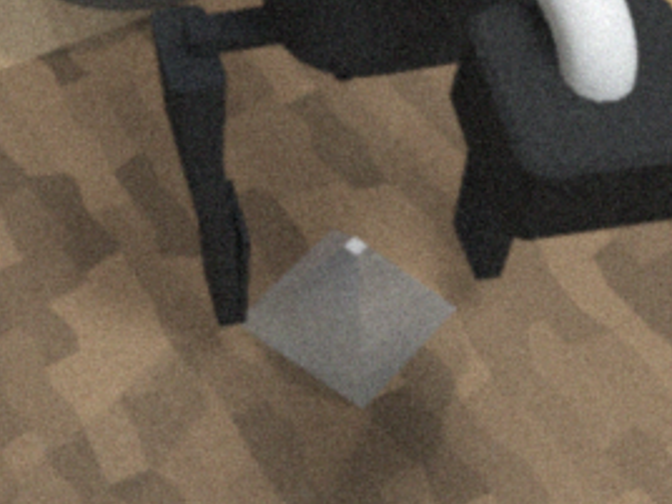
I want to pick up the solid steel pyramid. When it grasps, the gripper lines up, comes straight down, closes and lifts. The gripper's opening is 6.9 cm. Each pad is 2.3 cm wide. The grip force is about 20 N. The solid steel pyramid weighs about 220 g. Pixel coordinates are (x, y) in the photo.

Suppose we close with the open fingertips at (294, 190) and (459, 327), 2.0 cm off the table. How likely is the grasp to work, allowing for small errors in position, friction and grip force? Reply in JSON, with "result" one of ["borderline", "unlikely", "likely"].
{"result": "unlikely"}
